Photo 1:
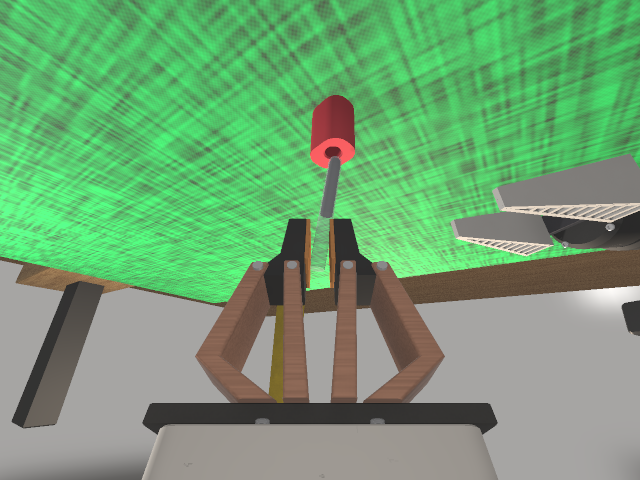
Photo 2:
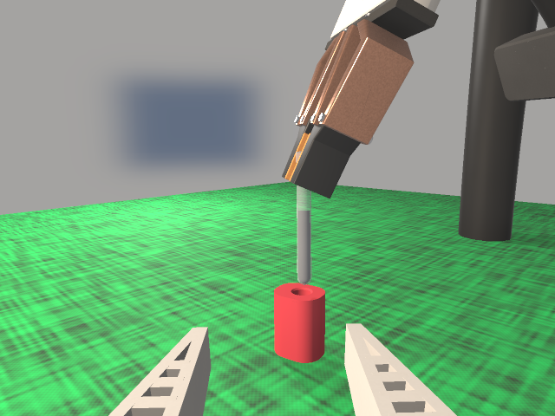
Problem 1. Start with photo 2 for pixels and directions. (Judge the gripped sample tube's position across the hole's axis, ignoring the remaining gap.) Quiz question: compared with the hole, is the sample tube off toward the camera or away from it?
Toward it

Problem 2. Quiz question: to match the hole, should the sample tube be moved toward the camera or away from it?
Away from it

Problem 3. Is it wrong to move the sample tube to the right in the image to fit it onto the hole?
Yes

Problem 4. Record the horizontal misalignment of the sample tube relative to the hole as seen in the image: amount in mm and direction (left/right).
1.6 mm right

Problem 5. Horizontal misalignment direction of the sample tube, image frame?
right

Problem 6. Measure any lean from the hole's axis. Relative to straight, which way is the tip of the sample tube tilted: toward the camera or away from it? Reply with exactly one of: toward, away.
toward
